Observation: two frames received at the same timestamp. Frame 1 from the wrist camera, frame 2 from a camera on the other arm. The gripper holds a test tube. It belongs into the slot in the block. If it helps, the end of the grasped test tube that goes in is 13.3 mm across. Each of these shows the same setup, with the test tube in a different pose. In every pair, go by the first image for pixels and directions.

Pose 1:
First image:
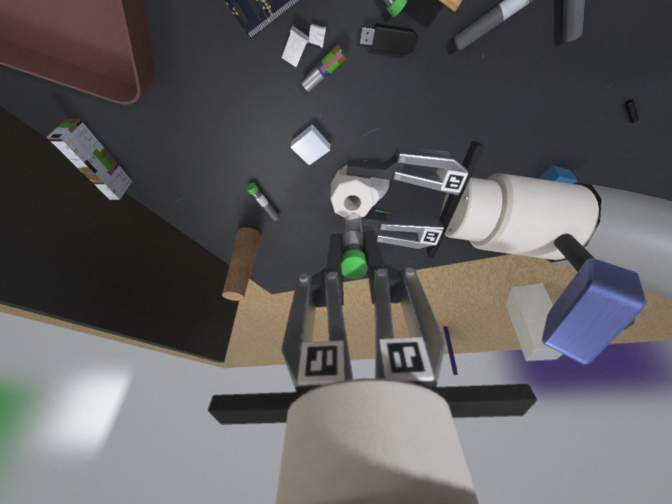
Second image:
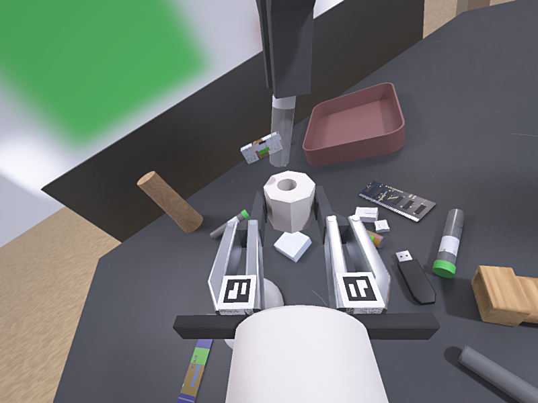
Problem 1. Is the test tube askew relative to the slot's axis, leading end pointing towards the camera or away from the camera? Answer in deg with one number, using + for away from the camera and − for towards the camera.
9

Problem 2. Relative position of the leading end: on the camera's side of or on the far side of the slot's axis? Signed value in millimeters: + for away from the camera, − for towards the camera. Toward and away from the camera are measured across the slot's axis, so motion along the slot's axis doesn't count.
4.8

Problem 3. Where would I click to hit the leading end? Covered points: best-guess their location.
(353, 219)

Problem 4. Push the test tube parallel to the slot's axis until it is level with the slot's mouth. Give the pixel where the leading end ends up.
(352, 207)

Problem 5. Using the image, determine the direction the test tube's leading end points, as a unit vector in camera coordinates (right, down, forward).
[0.05, -0.49, 0.87]

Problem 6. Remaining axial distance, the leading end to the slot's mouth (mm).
20.1 mm

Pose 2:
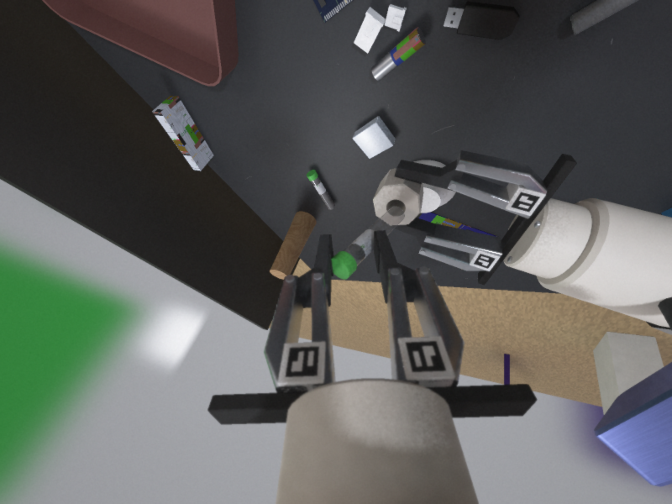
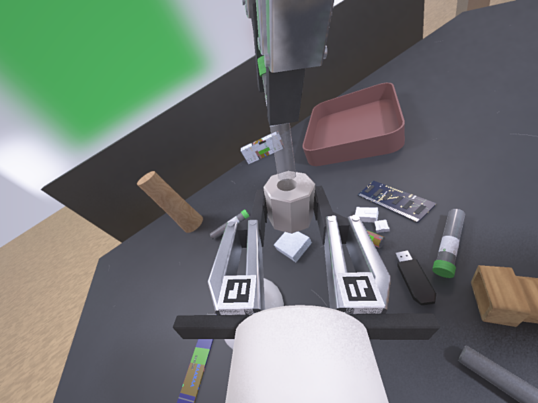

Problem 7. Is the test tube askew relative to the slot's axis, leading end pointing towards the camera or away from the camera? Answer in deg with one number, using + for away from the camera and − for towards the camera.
-4

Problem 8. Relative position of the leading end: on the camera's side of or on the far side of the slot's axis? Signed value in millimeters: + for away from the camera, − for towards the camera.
-0.5

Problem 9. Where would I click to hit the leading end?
(397, 213)

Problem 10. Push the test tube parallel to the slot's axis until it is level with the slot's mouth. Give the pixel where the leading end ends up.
(398, 208)

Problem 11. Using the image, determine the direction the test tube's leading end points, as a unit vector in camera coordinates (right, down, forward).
[0.62, -0.54, 0.57]

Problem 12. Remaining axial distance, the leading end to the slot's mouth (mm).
7.8 mm
